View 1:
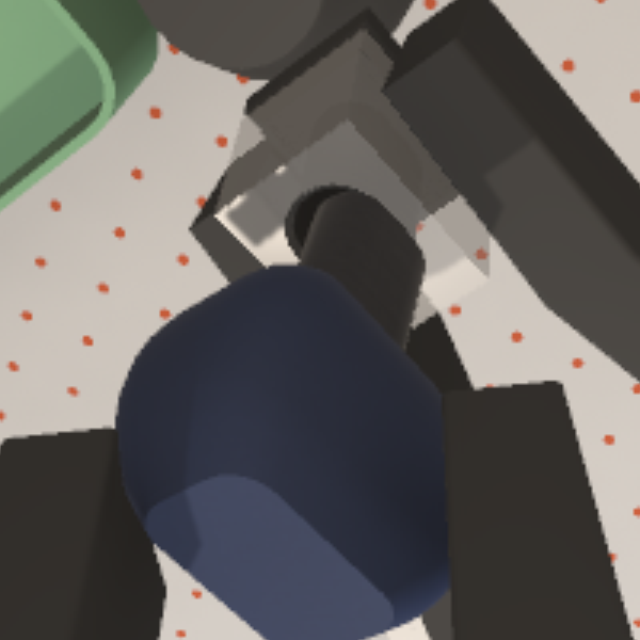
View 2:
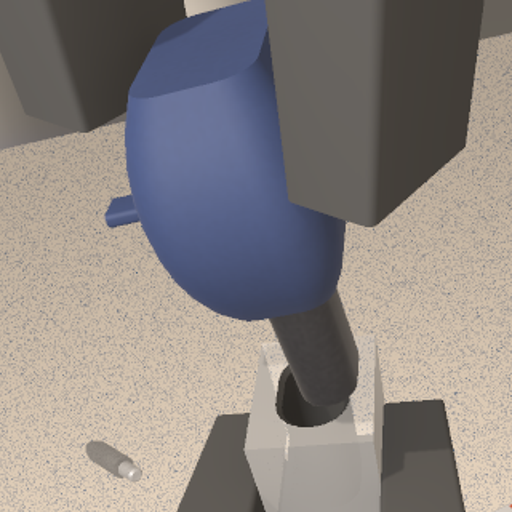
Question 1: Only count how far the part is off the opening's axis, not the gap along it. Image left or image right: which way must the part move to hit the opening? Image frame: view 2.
Image left

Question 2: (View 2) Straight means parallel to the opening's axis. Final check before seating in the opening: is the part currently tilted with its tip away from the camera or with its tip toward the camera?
It is tilted with its tip 1.9° toward the camera.

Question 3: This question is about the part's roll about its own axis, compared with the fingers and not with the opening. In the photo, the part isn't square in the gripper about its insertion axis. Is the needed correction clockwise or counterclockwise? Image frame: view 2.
Clockwise

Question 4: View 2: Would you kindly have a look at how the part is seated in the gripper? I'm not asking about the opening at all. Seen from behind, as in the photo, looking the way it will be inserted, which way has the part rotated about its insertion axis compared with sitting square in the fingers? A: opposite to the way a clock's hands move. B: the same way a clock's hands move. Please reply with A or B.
A

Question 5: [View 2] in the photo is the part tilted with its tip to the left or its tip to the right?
right

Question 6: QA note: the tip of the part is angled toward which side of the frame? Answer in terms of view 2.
Right
